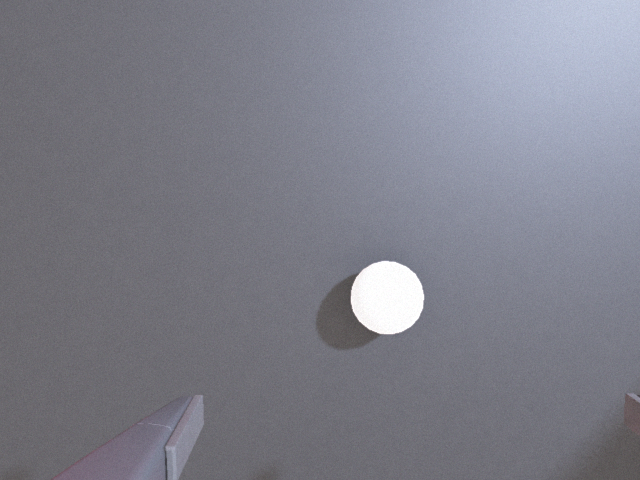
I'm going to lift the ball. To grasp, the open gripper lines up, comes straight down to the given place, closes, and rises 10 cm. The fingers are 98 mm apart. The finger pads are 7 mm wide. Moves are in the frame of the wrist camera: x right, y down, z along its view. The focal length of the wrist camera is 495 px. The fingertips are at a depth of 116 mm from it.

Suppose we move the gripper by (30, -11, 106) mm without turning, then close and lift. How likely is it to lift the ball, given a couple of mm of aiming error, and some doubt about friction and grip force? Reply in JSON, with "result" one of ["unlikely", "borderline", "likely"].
{"result": "likely"}

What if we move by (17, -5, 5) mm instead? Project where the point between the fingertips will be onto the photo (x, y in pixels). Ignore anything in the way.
(478, 379)

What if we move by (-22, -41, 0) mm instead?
(317, 234)
